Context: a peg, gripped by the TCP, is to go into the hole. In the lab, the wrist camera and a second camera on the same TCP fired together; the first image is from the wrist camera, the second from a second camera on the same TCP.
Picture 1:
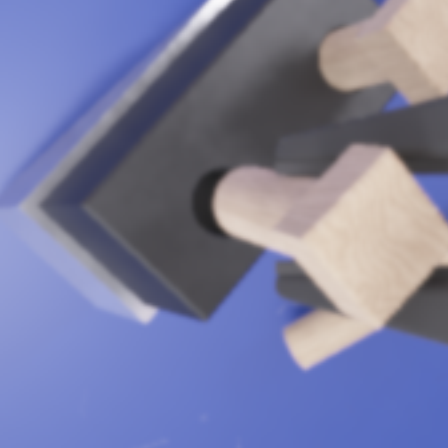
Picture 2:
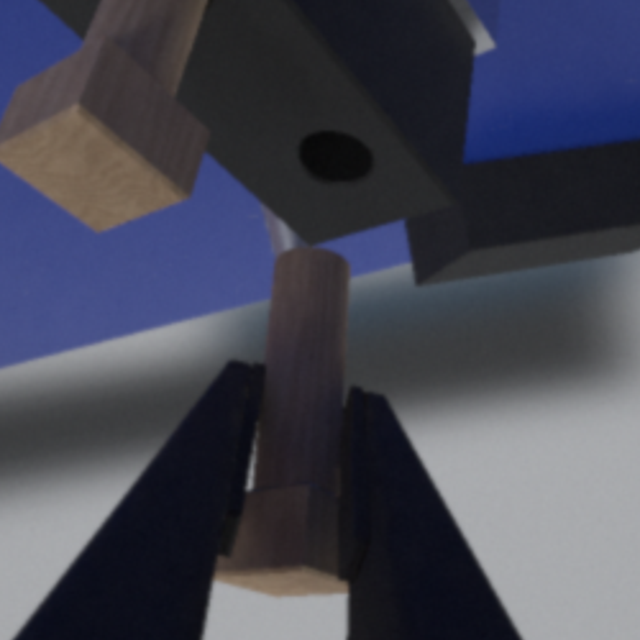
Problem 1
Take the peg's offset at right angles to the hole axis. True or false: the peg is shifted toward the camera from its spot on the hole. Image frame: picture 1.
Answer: True
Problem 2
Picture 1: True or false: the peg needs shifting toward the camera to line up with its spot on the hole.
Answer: False
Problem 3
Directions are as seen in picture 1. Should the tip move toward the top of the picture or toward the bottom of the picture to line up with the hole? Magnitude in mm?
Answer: up, 0.1 mm
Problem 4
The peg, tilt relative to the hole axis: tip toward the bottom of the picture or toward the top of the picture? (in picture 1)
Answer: up
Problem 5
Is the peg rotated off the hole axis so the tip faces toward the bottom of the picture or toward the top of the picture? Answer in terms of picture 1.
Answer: up
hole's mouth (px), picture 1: [225, 202]
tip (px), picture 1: [247, 202]
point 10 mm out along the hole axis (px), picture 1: [247, 201]
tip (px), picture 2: [312, 267]
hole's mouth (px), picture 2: [334, 159]
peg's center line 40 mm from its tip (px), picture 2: [291, 546]
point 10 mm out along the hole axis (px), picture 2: [323, 212]
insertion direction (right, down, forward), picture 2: [0.15, -0.87, 0.47]
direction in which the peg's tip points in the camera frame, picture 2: [0.05, -0.90, 0.44]
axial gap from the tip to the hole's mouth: 17.7 mm
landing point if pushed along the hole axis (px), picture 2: [331, 172]
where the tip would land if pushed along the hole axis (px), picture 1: [208, 203]
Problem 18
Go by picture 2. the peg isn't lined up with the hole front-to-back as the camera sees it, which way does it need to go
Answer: forward, toward the camera
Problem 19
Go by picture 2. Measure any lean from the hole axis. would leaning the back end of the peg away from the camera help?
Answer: no
